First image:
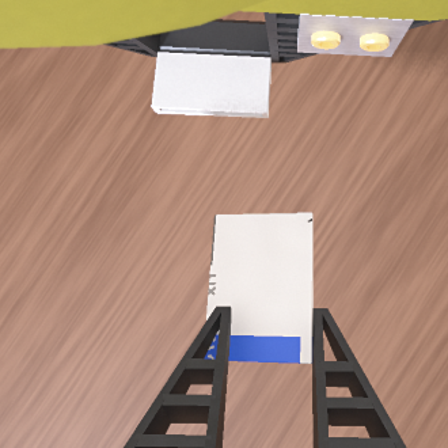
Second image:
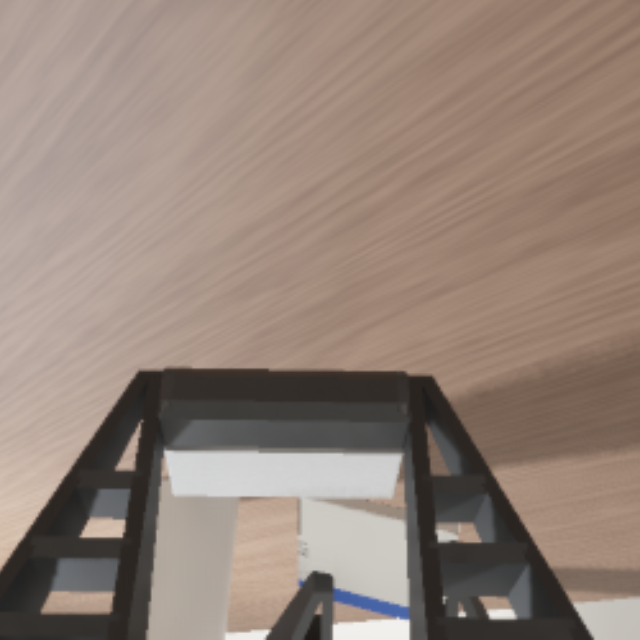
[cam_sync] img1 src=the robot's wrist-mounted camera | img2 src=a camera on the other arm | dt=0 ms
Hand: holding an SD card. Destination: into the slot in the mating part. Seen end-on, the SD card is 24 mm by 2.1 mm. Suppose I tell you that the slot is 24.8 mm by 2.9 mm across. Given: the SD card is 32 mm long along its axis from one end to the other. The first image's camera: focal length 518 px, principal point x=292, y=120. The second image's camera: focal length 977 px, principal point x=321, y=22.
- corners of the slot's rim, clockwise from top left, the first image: x=158, y=108, x=262, y=113, x=262, y=116, x=161, y=111
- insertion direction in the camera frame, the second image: [0.03, -0.71, -0.70]
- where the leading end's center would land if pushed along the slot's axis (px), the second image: x=391, y=443

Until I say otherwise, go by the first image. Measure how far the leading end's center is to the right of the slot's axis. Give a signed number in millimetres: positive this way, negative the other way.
14

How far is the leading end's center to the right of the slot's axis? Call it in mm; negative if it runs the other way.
14

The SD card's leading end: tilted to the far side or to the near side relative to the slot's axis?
far side

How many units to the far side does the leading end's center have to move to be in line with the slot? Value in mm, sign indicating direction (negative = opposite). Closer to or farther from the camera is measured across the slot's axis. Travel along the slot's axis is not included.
-3

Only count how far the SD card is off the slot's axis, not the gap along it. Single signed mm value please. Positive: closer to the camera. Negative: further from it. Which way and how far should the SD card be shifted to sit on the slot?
3
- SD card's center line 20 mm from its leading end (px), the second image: x=372, y=571
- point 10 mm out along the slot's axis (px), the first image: x=207, y=153
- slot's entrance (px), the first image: x=211, y=112
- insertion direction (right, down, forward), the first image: [0.04, -0.97, 0.25]

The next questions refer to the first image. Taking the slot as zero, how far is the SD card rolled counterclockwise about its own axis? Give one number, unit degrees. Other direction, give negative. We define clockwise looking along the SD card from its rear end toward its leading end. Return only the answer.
13.6

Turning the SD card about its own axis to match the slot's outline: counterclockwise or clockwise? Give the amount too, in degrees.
13.6° clockwise
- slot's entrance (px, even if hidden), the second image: x=284, y=473
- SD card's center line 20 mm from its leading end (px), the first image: x=259, y=302
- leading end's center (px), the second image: x=378, y=508
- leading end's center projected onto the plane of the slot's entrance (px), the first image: x=268, y=119
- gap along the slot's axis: 24 mm

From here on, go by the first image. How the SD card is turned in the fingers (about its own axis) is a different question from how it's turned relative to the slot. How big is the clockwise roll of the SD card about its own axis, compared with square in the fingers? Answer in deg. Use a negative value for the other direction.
-13.6
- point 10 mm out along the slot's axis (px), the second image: x=283, y=501
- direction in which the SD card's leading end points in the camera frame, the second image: [0.01, -0.80, -0.60]
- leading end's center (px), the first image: x=263, y=214
